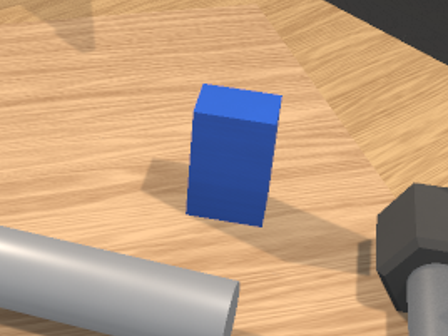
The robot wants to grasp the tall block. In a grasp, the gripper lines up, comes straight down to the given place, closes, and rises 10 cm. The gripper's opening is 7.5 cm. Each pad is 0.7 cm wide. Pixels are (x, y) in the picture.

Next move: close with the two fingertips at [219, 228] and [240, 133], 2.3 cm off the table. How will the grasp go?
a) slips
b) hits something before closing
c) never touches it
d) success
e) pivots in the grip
d
